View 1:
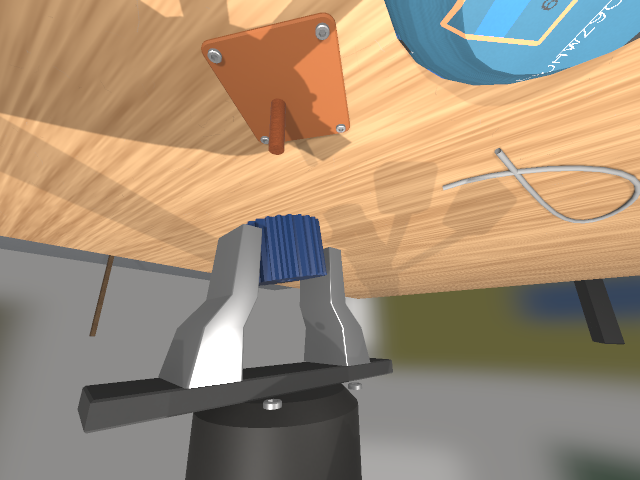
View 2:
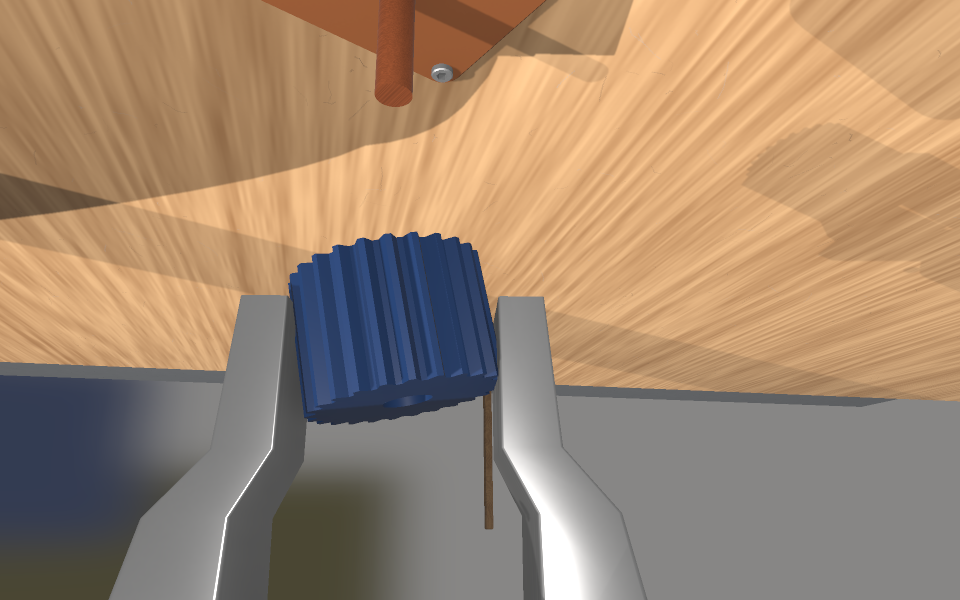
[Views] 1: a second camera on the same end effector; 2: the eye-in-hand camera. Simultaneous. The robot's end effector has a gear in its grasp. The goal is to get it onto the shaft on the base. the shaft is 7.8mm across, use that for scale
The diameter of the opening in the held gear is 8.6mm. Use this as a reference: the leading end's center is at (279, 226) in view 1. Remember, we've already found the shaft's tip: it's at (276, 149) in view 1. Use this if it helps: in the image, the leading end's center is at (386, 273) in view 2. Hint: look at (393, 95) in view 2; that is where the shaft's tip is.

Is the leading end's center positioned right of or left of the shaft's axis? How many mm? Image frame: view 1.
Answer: Right, 3.1 mm
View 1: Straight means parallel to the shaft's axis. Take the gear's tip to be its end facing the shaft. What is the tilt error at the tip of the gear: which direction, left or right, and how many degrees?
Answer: Left, 9°
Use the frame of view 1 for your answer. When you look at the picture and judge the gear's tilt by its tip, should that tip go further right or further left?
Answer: The tip should go further right.
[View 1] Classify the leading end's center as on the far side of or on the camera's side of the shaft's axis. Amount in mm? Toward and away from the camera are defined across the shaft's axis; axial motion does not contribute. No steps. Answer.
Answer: Camera's side, 3.9 mm
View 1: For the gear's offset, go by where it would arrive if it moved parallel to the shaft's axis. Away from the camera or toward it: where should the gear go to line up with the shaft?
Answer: Away from it
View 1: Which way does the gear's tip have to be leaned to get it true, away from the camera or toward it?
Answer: Away
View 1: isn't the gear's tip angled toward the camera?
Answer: yes
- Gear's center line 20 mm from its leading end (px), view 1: (285, 272)
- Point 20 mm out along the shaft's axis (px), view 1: (274, 186)
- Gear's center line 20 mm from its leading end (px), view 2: (404, 381)
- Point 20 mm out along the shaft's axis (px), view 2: (390, 181)
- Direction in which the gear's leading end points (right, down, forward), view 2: [-0.20, -0.93, 0.29]
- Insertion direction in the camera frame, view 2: [-0.01, -0.95, 0.32]
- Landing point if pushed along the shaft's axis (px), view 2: (393, 80)
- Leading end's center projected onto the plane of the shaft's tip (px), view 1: (283, 145)
